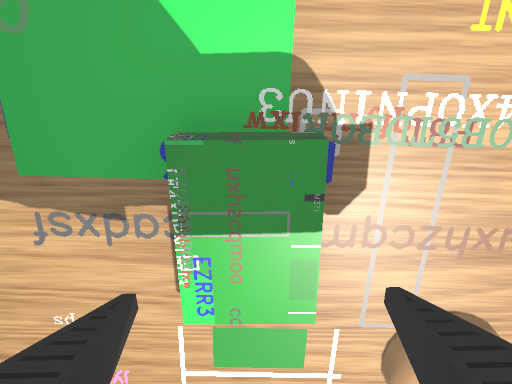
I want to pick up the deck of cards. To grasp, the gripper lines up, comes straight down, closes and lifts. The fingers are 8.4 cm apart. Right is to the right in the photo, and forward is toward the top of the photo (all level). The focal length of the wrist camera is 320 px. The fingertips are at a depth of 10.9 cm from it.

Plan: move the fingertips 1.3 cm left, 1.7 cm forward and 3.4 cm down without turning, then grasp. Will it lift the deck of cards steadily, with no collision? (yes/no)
yes

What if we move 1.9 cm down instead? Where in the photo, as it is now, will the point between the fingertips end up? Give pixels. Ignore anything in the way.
[259, 266]
